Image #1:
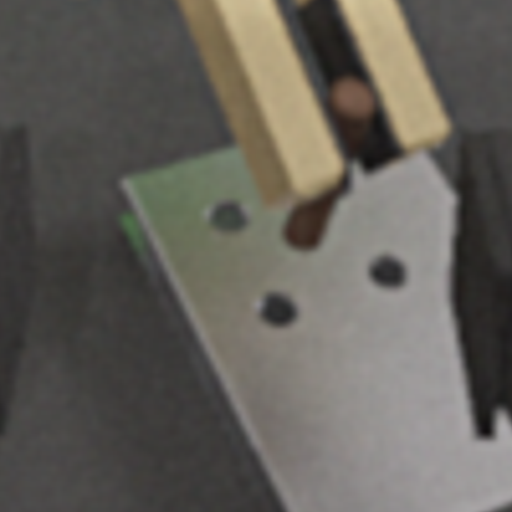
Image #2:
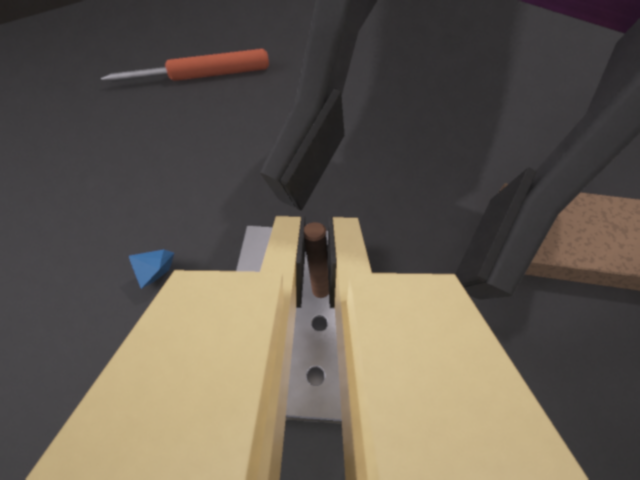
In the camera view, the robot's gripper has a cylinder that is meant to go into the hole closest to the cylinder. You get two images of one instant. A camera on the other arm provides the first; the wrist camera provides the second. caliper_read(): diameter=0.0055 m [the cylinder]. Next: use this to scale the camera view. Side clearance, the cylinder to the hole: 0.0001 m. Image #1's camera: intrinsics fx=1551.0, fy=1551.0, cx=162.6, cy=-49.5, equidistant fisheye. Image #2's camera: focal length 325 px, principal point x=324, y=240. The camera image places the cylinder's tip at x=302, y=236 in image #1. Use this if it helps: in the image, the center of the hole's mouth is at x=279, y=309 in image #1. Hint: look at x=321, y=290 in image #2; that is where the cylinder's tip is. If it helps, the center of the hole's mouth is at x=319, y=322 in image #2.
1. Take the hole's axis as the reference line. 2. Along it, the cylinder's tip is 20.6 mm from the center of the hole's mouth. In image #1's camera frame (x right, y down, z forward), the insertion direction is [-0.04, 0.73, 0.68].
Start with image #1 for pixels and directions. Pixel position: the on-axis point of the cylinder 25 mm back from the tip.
x=345, y=116

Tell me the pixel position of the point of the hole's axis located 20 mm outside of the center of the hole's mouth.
x=294, y=223

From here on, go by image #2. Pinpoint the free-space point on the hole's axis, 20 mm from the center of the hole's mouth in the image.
x=319, y=299

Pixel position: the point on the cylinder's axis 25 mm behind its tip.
x=315, y=240

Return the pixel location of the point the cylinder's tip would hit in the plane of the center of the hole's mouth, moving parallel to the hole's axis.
x=320, y=315

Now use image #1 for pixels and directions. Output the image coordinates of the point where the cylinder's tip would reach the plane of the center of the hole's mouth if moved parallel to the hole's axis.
x=285, y=324

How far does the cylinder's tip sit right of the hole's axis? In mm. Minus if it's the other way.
+1.3

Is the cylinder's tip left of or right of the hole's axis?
Right

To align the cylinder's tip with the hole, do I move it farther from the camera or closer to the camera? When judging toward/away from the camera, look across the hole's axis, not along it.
Farther

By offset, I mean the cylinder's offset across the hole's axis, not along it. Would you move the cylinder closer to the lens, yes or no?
No

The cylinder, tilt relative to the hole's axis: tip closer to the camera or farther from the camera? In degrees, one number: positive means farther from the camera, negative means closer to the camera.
+1

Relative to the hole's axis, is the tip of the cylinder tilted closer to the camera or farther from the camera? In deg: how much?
Farther, 1°
